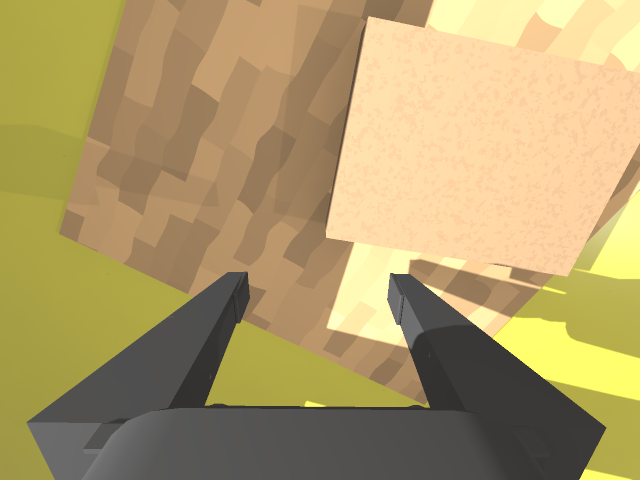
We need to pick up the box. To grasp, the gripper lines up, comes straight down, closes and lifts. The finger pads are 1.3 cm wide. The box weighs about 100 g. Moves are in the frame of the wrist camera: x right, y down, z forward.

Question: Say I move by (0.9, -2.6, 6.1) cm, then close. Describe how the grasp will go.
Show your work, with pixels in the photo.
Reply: Open fingertips: (286, 229) and (381, 230)
Their height above the table: 0.7 cm
Way in: a finger hits the box at (390, 230).
Answer: A finger hits the box on the way in.

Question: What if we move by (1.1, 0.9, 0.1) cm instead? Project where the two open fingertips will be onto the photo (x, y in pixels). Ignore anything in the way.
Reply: (275, 304) and (413, 305)

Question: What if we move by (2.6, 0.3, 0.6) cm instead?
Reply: (309, 289) and (442, 290)

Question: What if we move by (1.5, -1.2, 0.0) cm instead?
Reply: (282, 258) and (422, 259)

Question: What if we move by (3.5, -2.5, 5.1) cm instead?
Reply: (327, 230) and (427, 231)

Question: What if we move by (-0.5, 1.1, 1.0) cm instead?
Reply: (244, 305) and (373, 306)

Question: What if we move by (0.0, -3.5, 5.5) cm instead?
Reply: (270, 215) and (367, 216)

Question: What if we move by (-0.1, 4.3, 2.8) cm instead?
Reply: (260, 359) and (374, 360)

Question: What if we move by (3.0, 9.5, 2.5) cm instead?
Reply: (319, 463) and (436, 464)
